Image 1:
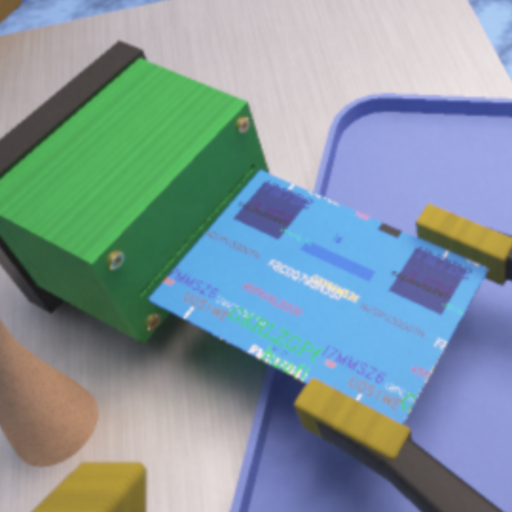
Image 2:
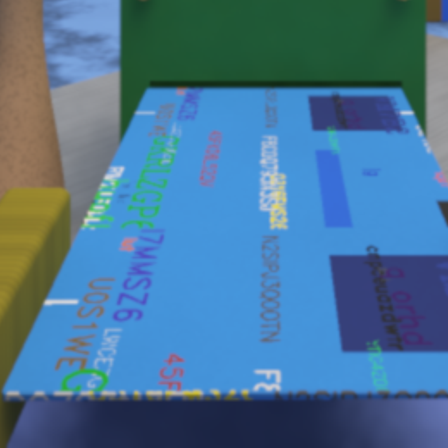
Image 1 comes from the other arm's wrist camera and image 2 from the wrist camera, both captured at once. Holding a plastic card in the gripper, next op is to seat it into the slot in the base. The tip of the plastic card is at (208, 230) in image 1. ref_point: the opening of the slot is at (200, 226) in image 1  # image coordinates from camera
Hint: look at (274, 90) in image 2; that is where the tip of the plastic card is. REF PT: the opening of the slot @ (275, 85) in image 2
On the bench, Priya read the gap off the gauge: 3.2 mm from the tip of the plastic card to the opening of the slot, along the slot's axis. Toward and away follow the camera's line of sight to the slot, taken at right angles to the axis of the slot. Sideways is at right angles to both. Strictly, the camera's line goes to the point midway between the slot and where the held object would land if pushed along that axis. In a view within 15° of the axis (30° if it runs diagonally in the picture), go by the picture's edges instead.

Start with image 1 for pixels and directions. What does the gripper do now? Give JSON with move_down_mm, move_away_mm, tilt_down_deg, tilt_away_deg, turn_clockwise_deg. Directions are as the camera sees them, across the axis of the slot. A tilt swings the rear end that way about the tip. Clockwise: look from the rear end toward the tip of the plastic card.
{"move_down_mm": -0.2, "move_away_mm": 0.1, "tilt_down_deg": 0, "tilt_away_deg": 0, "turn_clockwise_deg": 0}
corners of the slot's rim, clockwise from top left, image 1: (252, 166), (253, 169), (142, 294), (140, 291)
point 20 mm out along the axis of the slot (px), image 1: (250, 250)
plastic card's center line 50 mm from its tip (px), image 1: (340, 293)
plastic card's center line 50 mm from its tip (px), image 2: (274, 210)
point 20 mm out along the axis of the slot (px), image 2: (275, 121)
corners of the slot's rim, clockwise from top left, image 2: (153, 81), (397, 81), (397, 88), (153, 88)
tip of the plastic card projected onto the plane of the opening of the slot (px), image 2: (274, 85)
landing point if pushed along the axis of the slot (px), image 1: (200, 227)
